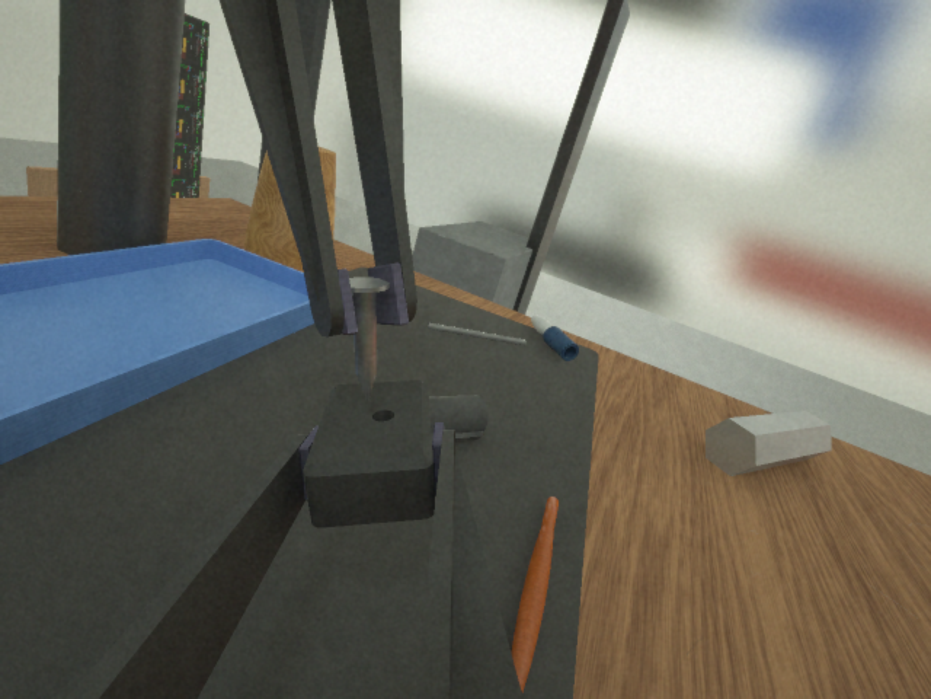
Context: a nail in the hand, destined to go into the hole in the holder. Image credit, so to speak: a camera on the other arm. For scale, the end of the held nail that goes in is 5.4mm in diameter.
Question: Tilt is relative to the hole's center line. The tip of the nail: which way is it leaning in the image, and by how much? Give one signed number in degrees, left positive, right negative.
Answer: 3.8°

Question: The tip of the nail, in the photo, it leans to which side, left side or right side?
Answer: left

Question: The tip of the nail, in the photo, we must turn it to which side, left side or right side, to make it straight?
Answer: right

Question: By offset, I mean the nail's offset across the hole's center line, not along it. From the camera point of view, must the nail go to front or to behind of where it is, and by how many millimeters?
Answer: To behind, 1.5 mm

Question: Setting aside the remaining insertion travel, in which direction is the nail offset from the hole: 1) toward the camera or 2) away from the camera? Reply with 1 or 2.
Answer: 1

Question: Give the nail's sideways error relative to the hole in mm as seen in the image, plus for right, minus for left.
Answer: -3.6 mm
